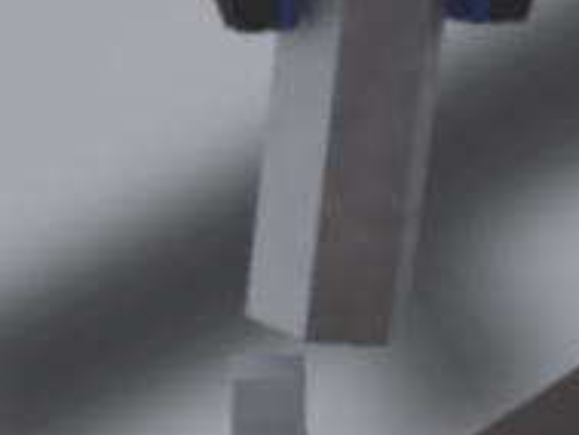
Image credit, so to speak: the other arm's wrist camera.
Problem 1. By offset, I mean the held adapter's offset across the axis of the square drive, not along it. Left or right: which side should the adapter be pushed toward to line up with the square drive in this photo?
left
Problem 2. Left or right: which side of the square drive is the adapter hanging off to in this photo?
right
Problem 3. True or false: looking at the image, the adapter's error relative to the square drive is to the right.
True
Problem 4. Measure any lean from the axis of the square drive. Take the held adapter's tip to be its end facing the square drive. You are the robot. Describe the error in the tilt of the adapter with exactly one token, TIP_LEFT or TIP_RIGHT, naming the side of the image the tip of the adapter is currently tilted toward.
TIP_LEFT
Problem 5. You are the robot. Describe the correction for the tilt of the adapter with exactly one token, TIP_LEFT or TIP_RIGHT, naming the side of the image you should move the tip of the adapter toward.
TIP_RIGHT
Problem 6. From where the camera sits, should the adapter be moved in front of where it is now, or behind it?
in front
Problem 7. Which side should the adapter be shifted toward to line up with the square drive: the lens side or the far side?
the lens side
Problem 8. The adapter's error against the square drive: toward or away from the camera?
Away
